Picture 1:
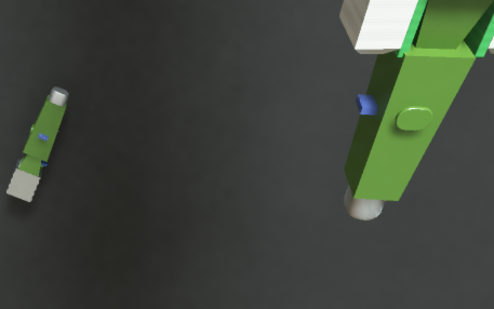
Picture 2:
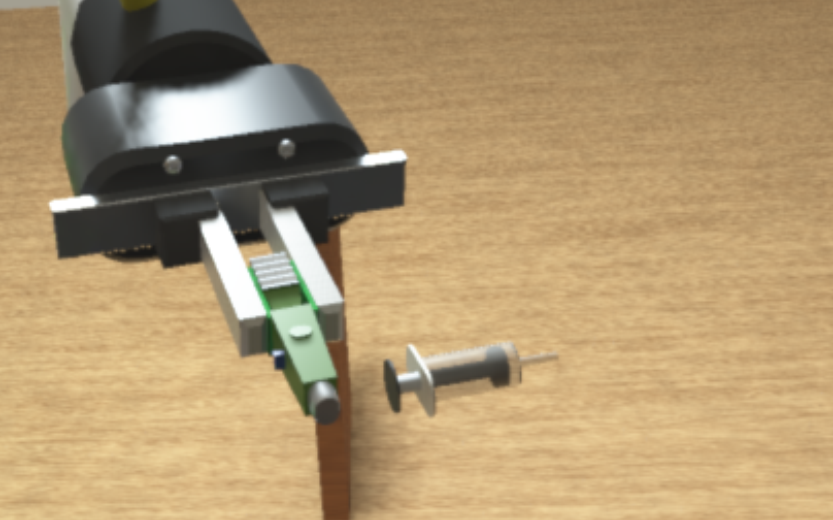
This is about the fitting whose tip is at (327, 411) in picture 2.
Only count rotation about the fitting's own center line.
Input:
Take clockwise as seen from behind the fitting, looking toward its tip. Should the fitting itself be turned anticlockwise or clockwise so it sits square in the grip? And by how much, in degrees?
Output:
anticlockwise, 2°
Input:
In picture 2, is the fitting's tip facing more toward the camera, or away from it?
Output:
toward
